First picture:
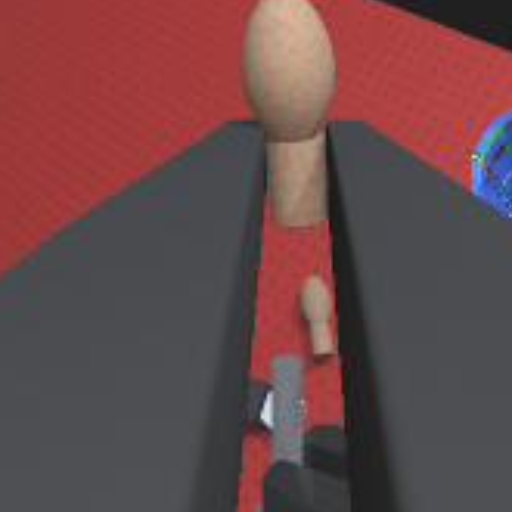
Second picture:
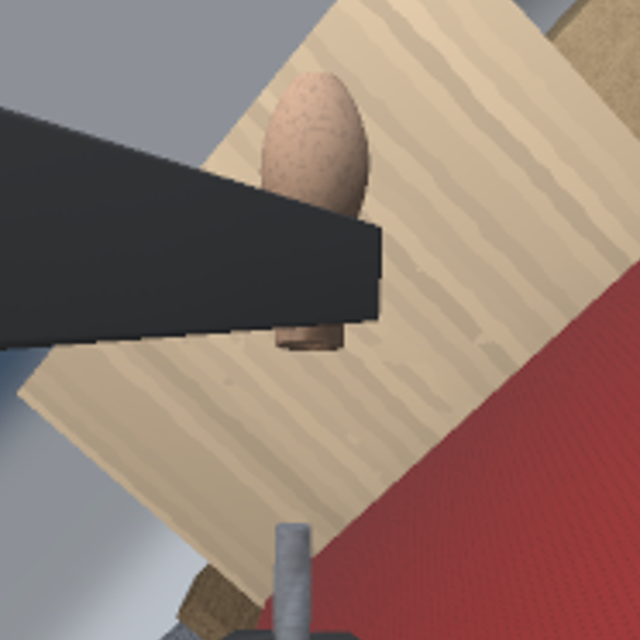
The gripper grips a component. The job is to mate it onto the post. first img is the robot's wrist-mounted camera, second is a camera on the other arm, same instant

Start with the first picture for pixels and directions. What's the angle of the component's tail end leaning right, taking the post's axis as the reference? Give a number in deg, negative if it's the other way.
-5

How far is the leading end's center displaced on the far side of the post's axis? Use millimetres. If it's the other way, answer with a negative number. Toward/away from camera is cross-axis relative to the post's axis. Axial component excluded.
0.9

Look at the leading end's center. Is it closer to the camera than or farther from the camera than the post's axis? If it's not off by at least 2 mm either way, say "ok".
ok

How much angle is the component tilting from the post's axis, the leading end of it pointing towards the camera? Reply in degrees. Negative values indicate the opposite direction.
5

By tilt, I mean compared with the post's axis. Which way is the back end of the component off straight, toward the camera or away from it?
Away from the camera, by 5°.

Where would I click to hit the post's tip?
(287, 364)

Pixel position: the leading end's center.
(301, 218)

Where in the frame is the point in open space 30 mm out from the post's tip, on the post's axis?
(287, 216)

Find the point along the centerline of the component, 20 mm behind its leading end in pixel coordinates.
(292, 112)

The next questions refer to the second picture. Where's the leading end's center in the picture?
(309, 347)

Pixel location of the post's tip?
(293, 525)

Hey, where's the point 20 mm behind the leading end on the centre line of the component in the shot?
(313, 220)

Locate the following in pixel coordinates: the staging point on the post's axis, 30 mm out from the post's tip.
(295, 342)

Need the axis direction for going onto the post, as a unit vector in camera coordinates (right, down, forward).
[-0.01, 0.99, 0.16]

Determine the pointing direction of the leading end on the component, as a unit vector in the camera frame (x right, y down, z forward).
[-0.03, 1.00, 0.04]

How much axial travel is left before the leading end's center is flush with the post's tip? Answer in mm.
29.3 mm

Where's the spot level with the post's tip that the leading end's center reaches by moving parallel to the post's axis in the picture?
(306, 527)

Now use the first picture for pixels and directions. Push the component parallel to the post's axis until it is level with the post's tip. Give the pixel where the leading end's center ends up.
(300, 361)

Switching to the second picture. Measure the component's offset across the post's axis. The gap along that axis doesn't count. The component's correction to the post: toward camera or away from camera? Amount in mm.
Away from camera, 1.6 mm.
